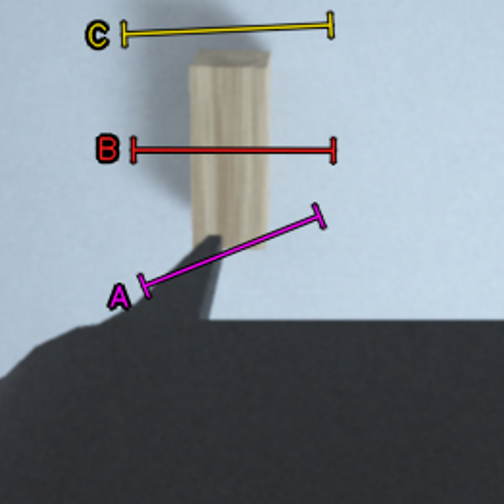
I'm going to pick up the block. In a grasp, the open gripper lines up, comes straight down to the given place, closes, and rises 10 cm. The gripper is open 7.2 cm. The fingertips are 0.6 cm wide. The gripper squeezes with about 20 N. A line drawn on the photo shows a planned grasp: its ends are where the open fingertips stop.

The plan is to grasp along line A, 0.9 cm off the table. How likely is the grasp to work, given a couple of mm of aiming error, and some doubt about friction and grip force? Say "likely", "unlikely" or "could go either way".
unlikely
